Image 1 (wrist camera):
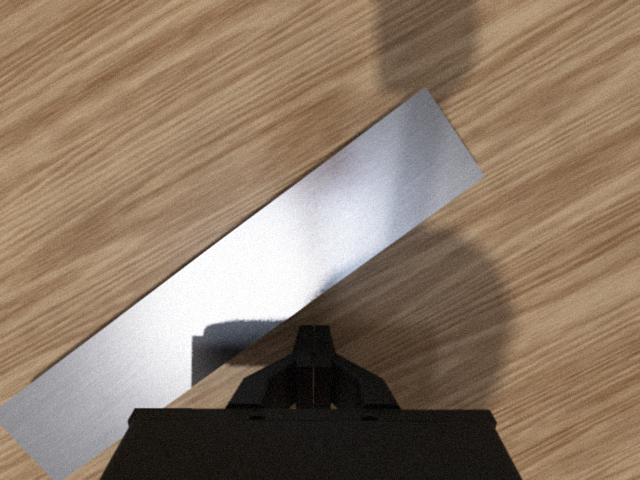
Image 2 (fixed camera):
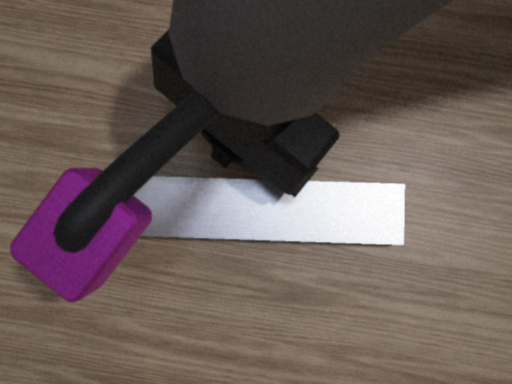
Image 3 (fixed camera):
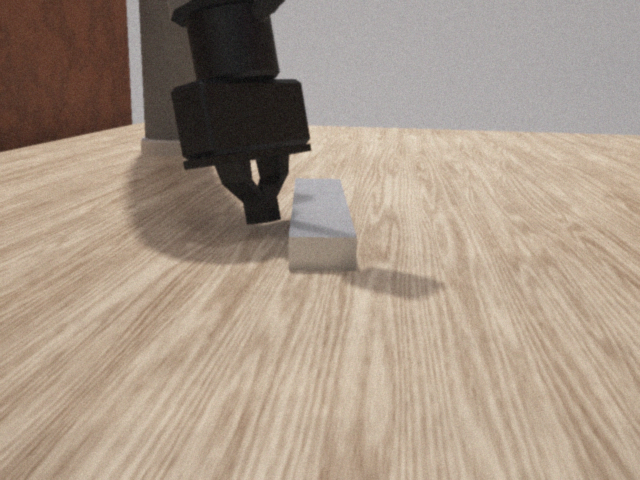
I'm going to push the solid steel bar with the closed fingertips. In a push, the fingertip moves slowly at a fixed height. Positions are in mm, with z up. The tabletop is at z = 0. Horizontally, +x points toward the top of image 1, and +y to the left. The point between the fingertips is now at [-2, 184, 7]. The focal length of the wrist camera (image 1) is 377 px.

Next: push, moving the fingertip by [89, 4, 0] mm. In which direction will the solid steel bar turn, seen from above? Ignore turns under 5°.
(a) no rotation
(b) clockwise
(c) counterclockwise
c

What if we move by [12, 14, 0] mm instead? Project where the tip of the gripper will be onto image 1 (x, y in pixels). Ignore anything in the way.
[280, 321]
